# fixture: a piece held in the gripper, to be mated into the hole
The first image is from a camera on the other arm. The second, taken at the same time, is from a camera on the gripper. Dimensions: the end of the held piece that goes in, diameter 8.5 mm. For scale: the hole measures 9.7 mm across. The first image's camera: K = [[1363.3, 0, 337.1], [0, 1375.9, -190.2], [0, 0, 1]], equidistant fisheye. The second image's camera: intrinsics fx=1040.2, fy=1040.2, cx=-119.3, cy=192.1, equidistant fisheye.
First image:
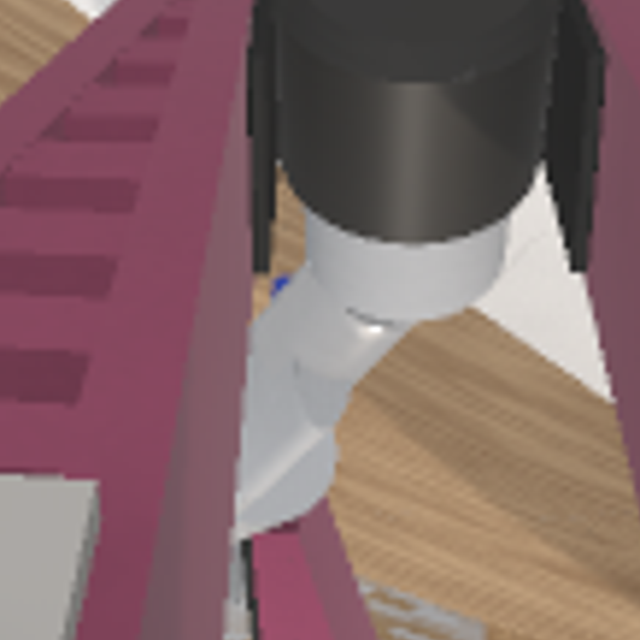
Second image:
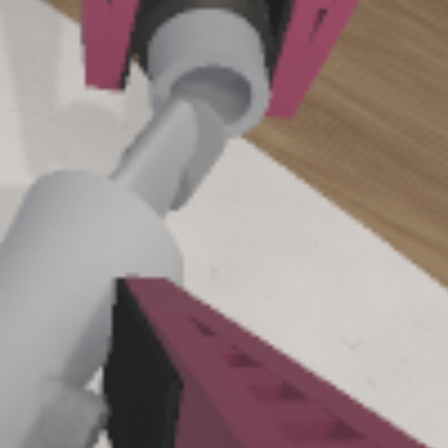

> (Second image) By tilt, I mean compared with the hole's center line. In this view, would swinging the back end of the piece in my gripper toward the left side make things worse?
Yes
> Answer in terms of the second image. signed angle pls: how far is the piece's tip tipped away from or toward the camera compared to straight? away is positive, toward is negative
+10°
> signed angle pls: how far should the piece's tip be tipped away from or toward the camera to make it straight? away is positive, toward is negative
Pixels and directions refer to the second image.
-10°
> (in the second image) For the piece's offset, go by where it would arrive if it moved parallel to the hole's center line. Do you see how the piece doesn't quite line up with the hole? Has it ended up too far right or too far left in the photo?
It's ended up too far left.
